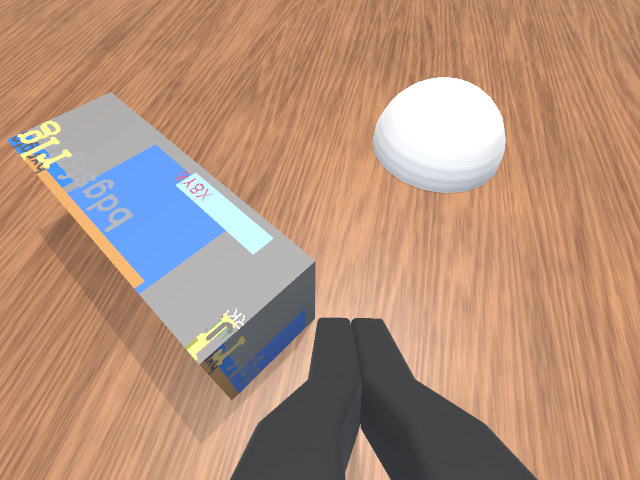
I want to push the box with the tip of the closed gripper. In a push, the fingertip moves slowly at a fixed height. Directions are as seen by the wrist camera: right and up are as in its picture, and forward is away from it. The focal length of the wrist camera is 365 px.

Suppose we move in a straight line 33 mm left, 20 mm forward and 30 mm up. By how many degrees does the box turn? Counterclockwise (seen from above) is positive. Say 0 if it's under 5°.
9

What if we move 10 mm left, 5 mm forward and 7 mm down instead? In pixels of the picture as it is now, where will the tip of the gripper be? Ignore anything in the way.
(315, 359)

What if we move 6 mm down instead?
(349, 361)

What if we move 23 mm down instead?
(349, 421)
